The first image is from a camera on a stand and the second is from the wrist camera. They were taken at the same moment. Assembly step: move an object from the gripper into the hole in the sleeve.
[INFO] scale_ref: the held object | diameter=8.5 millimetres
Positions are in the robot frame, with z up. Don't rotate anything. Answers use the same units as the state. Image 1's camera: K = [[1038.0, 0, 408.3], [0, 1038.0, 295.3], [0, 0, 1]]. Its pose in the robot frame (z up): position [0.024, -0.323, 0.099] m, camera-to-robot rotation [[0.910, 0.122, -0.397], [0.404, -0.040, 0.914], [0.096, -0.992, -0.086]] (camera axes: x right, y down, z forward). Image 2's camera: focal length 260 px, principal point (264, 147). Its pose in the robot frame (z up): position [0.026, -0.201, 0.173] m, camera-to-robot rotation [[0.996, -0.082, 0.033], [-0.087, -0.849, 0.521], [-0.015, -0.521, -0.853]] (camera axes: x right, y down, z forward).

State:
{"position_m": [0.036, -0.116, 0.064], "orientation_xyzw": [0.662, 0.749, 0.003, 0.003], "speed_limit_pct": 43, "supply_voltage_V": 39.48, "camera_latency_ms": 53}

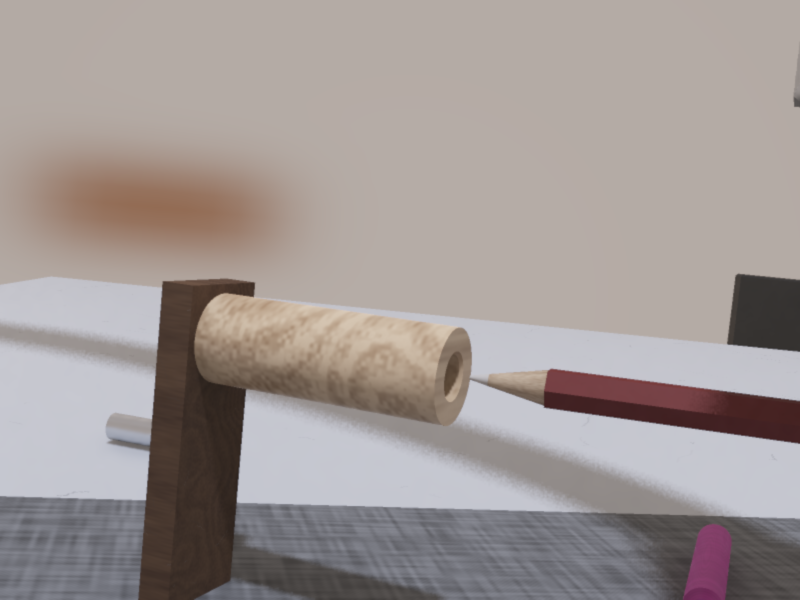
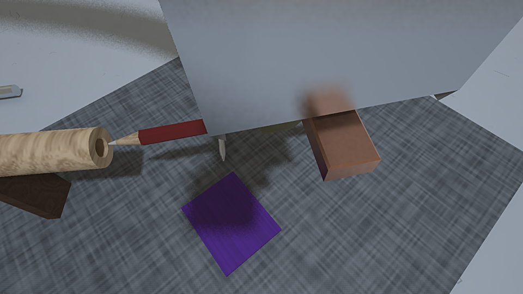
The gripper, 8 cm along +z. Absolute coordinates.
[0.036, -0.116, 0.144]
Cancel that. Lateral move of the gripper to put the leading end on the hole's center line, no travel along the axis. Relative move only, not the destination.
[0.000, -0.002, 0.000]
